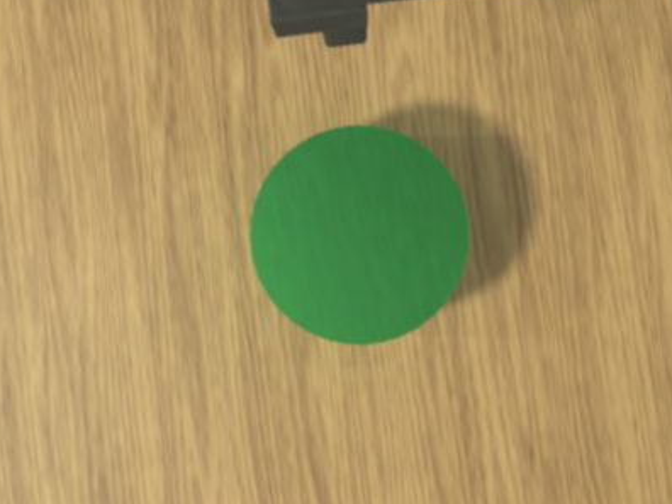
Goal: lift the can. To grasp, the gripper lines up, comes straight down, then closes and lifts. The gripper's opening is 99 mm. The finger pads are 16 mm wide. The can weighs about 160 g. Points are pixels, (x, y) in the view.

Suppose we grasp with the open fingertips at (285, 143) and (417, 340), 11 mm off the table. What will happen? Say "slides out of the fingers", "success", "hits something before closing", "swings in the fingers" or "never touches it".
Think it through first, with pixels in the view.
Way in: clear.
The fingers overlap it by 24 mm from their tips.
Width at the pads: 84 mm
Once gripped, the pads press on it head-on.
Weight: about 160 g
Center of mass: (359, 234), 5 mm horizontally from the middle of where it's gripped
The pads can hold that.
Answer: success
